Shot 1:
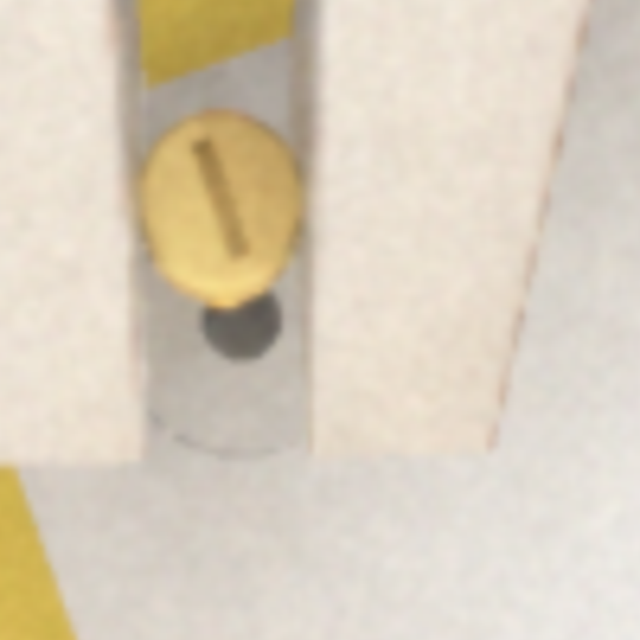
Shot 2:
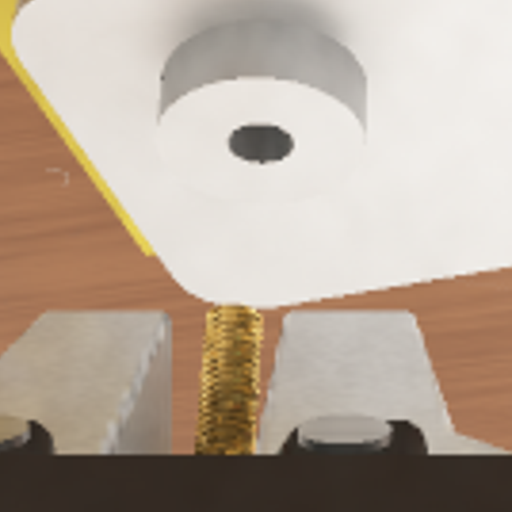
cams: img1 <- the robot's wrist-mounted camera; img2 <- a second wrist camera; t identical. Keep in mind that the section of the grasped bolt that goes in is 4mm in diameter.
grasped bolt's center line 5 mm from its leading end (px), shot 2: (229, 383)
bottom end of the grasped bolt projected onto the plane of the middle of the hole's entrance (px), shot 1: (224, 308)
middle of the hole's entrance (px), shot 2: (260, 143)
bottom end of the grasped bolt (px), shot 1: (223, 270)
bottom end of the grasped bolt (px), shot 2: (234, 317)
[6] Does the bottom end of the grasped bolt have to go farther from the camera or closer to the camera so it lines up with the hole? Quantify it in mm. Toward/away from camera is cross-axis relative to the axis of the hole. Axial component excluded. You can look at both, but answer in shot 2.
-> 0.5 mm farther
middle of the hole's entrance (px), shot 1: (241, 319)
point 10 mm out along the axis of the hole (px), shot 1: (242, 296)
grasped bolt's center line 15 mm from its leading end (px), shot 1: (221, 220)
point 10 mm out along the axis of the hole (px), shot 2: (253, 259)
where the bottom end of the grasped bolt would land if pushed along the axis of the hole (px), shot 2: (246, 138)
